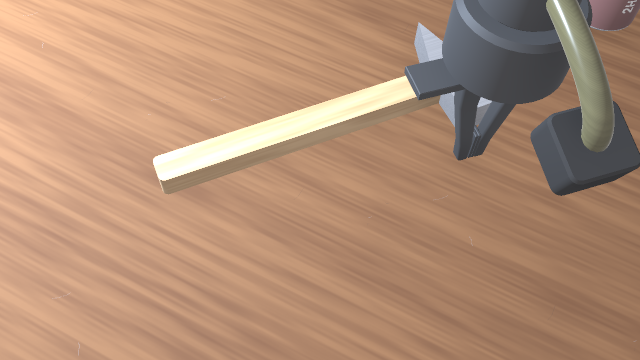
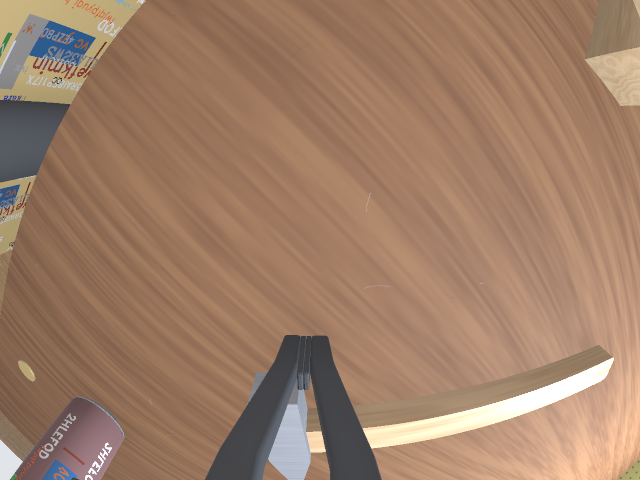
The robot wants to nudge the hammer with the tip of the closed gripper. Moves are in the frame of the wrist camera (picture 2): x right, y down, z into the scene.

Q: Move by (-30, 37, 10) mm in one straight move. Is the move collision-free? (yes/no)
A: no

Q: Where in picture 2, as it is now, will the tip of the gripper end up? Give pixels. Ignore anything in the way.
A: (251, 398)
